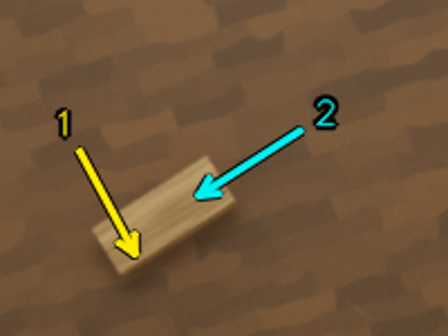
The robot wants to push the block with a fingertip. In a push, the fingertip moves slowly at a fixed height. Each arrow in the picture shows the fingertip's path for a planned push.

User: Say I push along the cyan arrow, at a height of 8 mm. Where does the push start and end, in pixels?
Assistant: From (300, 130) to (199, 195)

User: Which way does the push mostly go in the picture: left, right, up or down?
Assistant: left

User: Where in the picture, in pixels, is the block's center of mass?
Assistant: (165, 216)

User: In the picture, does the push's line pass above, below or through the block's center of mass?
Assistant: Through it

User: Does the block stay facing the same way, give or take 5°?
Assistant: Yes.
